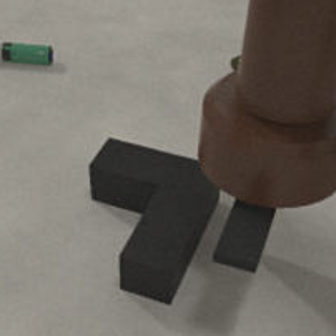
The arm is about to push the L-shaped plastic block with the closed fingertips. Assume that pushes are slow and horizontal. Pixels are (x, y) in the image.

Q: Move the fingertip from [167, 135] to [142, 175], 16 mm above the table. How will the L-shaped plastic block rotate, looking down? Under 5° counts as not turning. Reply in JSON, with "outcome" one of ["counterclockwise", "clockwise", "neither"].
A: {"outcome": "counterclockwise"}
